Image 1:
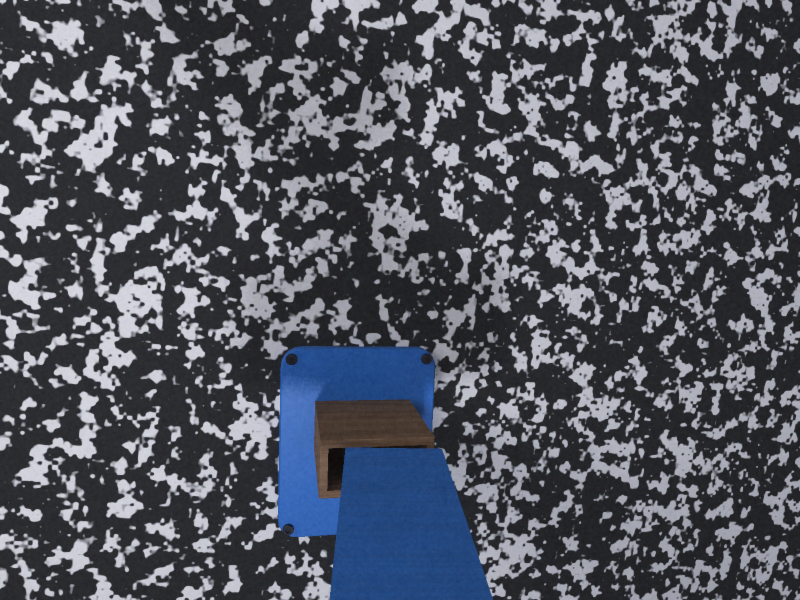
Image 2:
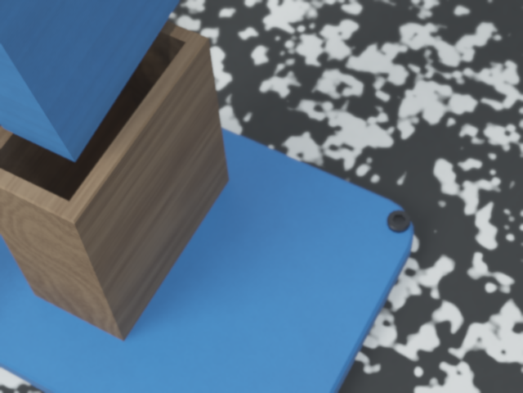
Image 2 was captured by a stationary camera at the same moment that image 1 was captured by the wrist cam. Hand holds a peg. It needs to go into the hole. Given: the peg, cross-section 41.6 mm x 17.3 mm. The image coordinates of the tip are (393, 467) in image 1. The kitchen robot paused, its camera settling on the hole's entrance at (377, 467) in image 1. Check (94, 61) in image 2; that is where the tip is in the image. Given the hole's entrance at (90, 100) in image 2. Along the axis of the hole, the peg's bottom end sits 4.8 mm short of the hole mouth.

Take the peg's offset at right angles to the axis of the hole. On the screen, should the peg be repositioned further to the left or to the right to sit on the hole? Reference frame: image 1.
It should be repositioned further to the left.

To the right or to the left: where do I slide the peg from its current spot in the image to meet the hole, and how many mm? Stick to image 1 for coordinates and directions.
To the left, 6.3 mm

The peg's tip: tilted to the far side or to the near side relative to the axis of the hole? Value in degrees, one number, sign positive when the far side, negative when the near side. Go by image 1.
+2.8

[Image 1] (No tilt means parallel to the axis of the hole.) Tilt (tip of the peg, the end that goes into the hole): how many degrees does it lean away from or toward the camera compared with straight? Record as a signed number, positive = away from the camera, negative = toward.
2.8°

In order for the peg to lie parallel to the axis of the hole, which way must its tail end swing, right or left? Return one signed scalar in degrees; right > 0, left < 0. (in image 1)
+6.9

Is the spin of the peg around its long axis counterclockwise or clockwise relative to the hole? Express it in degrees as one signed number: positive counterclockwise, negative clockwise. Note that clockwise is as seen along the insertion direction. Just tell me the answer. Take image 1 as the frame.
0.0
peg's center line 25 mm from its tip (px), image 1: (396, 493)
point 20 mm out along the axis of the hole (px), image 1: (385, 487)
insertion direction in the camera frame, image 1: [-0.20, -0.12, 0.97]
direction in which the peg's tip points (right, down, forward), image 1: [-0.07, -0.12, 0.99]
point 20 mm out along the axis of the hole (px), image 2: (70, 37)
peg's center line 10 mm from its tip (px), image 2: (81, 34)
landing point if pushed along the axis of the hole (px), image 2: (98, 76)
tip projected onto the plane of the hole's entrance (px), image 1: (391, 462)

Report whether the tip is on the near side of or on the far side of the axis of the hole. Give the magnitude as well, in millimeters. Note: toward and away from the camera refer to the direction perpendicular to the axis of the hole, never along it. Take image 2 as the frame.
5.5 mm to the far side

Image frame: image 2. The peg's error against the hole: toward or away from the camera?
Away
